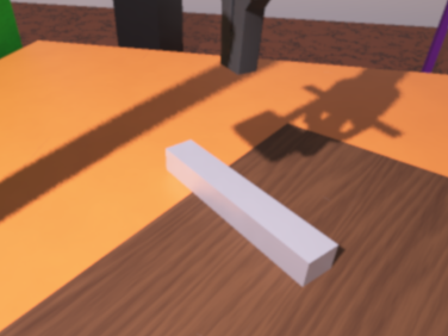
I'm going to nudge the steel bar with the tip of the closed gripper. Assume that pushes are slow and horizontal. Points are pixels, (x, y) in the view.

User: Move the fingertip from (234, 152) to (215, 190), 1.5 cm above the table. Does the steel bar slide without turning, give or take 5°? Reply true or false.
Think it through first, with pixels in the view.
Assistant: In the view, it goes mostly down.
The center of mass is at (236, 200).
The push's line passes left of the center of mass.
Pushing down, left of the center of mass, turns it counterclockwise.
Answer: false
